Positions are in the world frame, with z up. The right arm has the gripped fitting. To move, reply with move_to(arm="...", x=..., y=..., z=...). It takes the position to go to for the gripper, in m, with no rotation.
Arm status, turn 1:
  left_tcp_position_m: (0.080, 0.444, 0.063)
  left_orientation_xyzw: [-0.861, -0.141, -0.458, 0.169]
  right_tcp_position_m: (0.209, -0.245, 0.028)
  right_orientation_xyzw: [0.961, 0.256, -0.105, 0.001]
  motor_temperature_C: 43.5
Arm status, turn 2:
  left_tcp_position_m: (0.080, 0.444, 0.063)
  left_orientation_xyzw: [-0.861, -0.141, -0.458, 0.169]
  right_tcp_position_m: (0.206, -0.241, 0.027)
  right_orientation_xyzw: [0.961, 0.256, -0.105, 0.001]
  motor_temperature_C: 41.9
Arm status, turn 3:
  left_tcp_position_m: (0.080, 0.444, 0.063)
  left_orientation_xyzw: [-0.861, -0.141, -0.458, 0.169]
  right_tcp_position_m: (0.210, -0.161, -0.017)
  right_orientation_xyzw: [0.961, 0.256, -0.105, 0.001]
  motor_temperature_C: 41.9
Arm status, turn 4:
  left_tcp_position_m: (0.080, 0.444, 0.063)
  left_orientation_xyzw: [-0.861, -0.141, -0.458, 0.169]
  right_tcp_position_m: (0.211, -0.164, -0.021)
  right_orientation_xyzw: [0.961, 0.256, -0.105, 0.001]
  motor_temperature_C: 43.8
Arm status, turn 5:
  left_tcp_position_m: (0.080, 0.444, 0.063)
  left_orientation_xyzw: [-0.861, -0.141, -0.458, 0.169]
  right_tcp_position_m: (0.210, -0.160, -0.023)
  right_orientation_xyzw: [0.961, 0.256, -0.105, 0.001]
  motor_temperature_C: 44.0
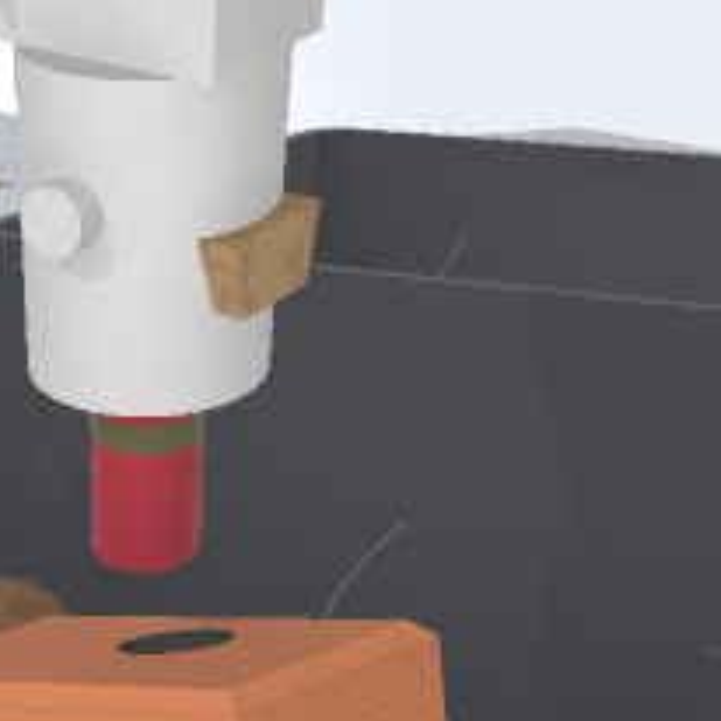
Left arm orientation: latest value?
[-0.861, -0.141, -0.458, 0.169]
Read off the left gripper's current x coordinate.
0.080
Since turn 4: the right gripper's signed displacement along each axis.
(-0.001, 0.004, -0.002)
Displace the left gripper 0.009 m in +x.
move_to(arm="left", x=0.089, y=0.444, z=0.063)
